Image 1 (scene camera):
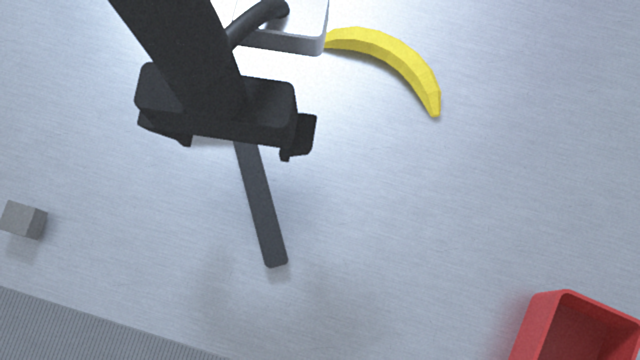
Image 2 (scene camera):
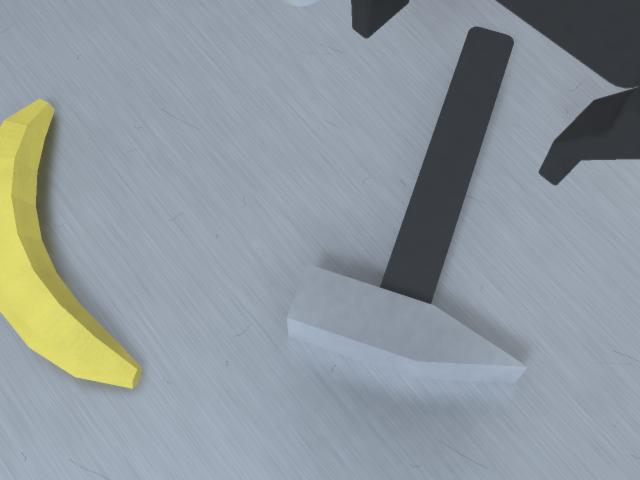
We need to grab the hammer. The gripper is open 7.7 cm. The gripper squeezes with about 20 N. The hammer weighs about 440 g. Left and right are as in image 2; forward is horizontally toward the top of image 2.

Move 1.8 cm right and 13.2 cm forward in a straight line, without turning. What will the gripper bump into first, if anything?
Nothing
